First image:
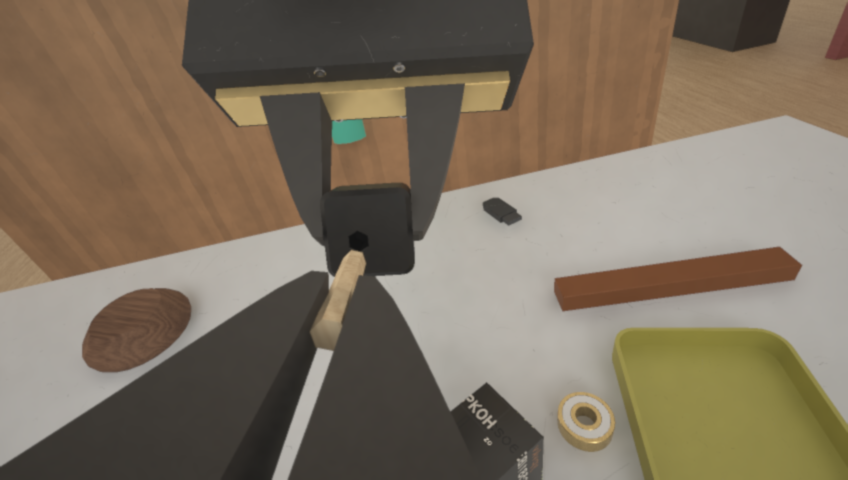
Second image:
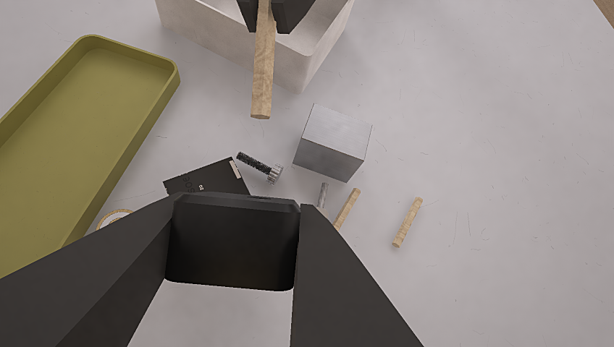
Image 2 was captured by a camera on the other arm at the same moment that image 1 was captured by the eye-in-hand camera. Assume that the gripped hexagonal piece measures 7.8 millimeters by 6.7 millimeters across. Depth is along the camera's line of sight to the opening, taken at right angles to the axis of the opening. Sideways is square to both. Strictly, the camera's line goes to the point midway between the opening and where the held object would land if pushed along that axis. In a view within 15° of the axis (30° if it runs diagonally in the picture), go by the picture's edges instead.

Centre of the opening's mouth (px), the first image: (358, 241)
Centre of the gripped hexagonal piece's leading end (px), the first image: (354, 260)
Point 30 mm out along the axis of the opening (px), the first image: (346, 262)
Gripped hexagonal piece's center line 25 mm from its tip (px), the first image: (345, 285)
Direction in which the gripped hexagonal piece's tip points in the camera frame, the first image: [-0.05, -0.22, 0.97]
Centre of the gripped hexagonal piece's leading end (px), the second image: (260, 116)
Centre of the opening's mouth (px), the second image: (259, 197)
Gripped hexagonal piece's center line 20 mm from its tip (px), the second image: (263, 62)
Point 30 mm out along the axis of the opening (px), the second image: (268, 114)
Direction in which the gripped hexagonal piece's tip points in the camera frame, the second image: [-0.06, 1.00, -0.06]
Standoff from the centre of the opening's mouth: 29 mm
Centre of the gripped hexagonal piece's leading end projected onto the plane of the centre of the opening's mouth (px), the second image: (251, 197)
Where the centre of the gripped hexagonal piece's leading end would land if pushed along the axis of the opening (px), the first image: (364, 241)
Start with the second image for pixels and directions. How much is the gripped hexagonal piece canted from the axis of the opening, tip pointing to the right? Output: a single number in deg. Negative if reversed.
2
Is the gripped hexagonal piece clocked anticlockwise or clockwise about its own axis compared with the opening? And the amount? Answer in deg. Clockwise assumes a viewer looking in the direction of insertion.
12° anticlockwise
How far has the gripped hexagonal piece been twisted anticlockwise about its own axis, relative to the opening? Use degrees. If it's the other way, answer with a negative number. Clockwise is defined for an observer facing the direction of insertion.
12
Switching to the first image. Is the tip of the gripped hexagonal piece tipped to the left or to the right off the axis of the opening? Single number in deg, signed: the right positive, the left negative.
-2
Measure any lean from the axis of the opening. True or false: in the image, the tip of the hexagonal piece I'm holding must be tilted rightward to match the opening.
True
